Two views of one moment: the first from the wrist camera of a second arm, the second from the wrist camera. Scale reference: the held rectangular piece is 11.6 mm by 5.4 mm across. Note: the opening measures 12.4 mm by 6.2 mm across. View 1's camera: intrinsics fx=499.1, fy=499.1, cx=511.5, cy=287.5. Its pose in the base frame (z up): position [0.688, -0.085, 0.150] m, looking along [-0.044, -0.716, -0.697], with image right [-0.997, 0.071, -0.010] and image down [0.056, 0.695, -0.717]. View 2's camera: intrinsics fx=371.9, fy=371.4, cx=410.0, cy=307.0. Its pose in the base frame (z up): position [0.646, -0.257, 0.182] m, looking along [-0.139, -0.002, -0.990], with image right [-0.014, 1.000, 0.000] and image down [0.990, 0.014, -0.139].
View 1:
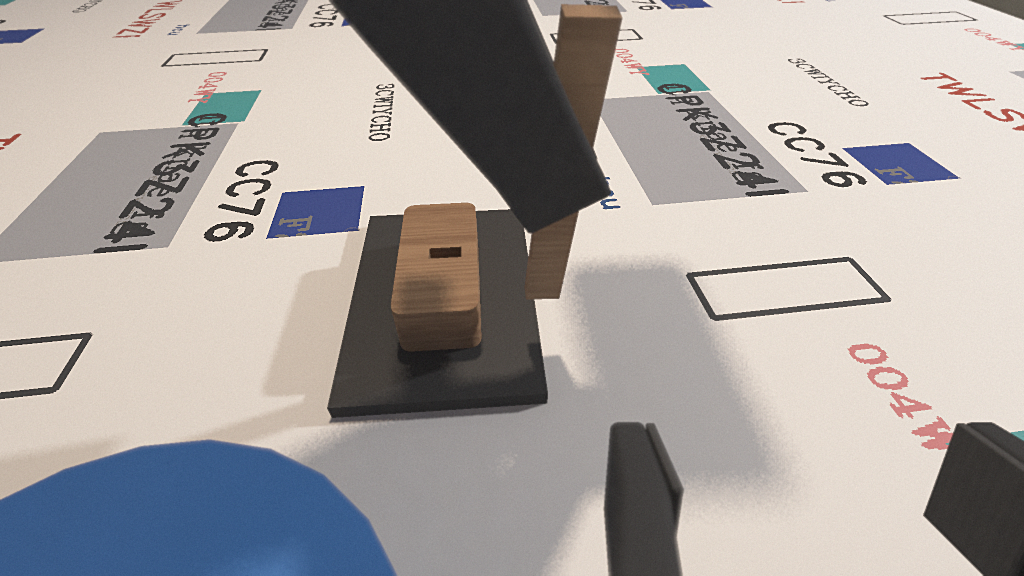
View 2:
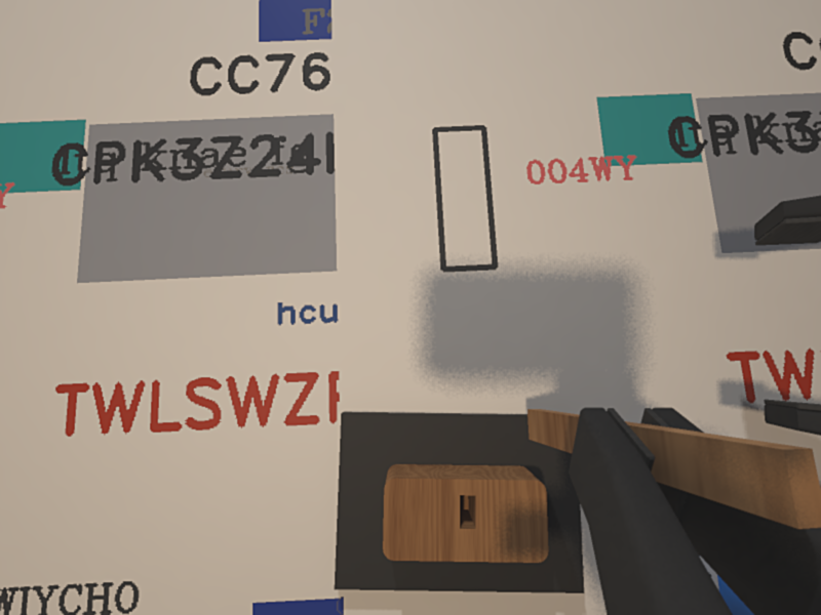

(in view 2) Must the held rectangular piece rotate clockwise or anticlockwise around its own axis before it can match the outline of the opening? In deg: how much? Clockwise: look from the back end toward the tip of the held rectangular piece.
1° clockwise
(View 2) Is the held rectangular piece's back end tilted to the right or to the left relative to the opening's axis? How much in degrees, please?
8° right
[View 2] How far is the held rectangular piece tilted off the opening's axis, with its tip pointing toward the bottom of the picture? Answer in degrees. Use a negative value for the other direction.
3
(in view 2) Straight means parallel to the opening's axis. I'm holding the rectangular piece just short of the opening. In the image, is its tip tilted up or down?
Down
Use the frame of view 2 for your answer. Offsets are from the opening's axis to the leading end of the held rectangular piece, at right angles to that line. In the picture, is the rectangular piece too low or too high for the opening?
It's too high in the picture.
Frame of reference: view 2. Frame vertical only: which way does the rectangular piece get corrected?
Toward the bottom
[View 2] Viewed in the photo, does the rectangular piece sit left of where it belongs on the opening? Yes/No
No
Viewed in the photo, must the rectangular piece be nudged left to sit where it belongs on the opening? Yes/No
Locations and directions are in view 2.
Yes
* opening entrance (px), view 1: (445, 252)
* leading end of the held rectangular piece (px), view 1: (541, 292)
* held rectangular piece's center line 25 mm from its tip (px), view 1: (550, 243)
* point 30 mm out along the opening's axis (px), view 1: (436, 185)
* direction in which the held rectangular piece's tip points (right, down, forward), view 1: [-0.06, 0.62, 0.78]
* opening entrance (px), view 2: (467, 512)
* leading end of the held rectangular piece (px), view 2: (534, 423)
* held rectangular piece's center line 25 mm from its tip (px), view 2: (569, 432)
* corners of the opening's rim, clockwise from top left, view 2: (459, 495), (475, 495), (475, 529), (459, 528)
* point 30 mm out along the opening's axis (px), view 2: (482, 551)
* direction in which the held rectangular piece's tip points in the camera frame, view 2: [-0.14, 0.20, 0.97]
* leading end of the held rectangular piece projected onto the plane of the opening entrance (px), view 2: (533, 423)
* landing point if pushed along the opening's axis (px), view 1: (541, 296)
